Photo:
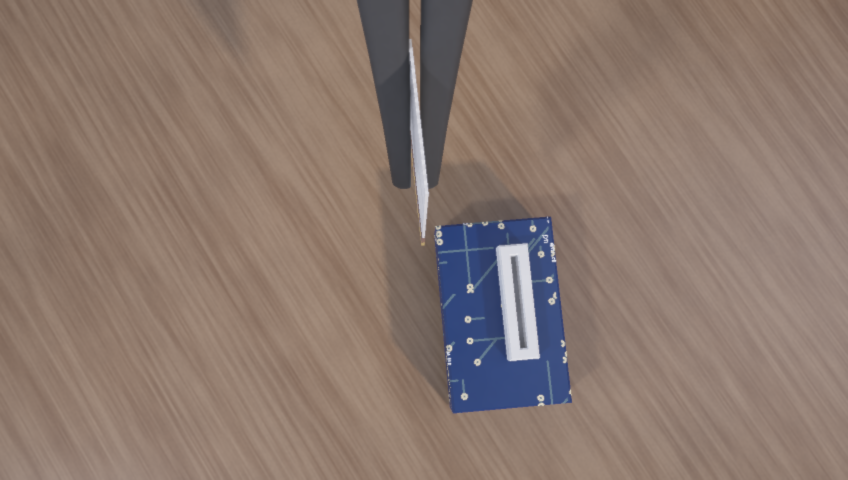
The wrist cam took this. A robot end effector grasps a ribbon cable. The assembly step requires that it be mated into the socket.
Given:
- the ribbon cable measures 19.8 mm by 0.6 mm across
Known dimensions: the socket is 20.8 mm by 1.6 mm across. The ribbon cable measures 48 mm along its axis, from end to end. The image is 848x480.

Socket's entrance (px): (519, 301)
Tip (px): (417, 194)
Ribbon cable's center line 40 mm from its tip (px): (418, 134)
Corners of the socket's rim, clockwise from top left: (510, 255), (517, 254), (527, 347), (520, 348)
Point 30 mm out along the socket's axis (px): (543, 292)
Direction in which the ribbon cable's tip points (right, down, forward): [-0.01, 0.13, 0.99]
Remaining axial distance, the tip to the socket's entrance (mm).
Hard to tell when looking along the axis: roughly 21 to 38 mm. A side view would help.
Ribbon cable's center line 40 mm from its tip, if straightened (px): (418, 134)
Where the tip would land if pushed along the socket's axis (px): (417, 216)
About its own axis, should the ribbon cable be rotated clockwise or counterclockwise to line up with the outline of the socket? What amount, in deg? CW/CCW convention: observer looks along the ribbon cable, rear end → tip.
Clockwise, 1°
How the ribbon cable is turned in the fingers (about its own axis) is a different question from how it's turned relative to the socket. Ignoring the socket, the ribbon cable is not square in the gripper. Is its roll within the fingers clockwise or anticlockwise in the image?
Anticlockwise
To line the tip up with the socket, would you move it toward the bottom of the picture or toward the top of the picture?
Down
